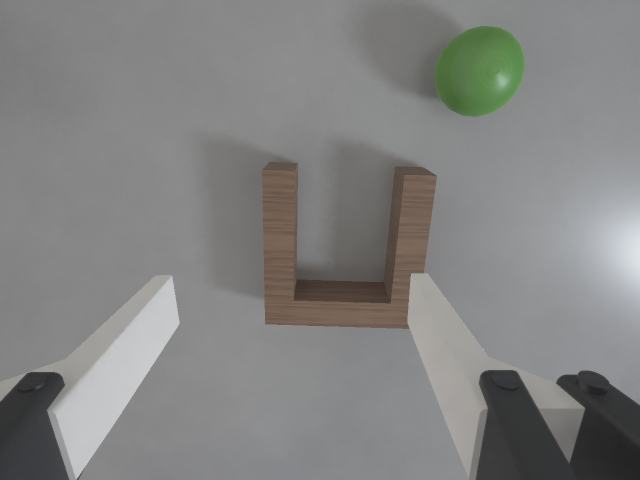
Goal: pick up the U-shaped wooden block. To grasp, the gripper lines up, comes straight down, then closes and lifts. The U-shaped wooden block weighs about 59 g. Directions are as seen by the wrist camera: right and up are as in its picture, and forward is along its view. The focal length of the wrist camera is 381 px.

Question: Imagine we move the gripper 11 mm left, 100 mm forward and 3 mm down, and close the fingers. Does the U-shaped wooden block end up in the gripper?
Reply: Yes.

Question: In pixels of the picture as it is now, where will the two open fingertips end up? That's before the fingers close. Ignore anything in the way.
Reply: [222, 278] and [348, 277]

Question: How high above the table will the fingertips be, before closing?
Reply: 18 mm

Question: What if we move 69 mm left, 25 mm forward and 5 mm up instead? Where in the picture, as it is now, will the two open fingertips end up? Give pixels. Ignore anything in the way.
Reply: [18, 275] and [209, 273]

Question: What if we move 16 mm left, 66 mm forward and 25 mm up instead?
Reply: [193, 227] and [342, 226]

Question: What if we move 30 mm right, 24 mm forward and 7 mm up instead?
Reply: [281, 272] and [475, 271]

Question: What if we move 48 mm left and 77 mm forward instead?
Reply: [138, 276] and [279, 275]

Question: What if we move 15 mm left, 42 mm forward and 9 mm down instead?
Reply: [176, 306] and [348, 305]

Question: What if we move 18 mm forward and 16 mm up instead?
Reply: [195, 247] and [397, 245]

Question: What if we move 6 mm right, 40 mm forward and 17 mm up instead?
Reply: [227, 243] and [401, 241]
